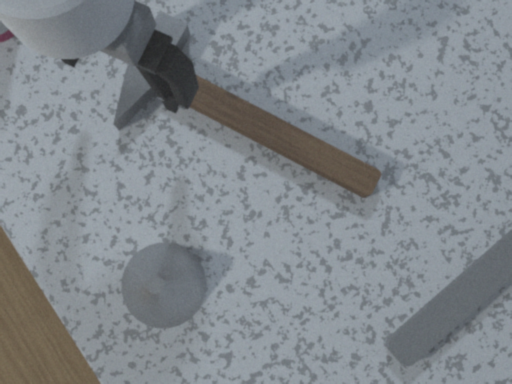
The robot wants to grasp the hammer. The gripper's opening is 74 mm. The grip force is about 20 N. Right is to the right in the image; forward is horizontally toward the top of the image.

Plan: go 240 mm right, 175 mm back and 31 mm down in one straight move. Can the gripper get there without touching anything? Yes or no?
Yes
